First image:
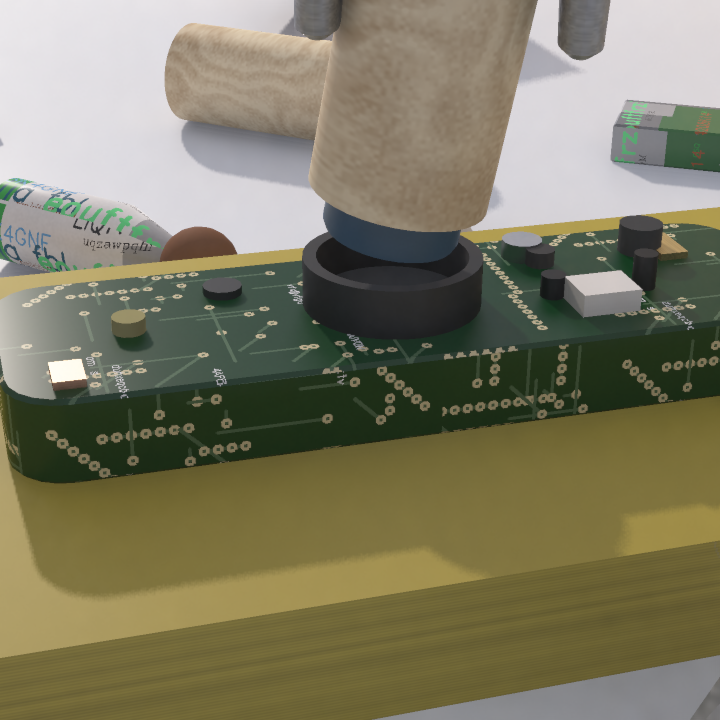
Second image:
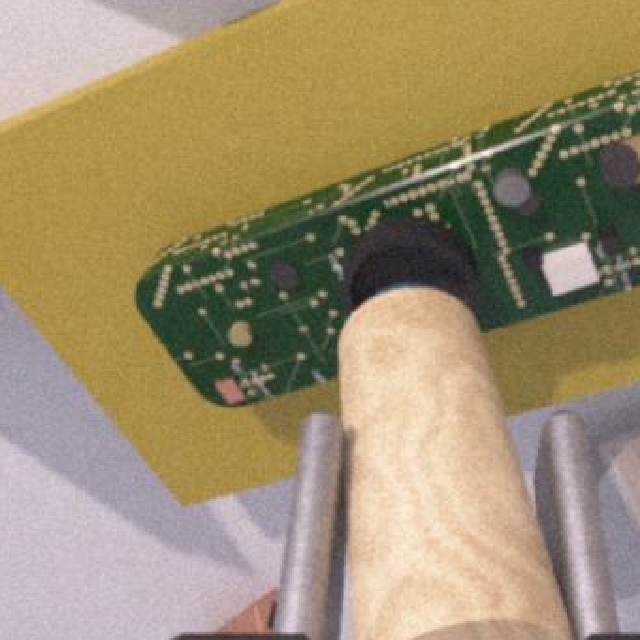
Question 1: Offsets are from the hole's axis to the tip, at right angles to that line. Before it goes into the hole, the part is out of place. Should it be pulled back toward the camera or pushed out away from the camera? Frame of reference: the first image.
Pushed out

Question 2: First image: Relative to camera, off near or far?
Near

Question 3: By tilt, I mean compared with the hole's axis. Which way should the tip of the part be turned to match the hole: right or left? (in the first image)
Right

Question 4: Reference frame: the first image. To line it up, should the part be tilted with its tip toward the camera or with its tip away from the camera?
Tilt it 2.7° with its tip toward the camera.
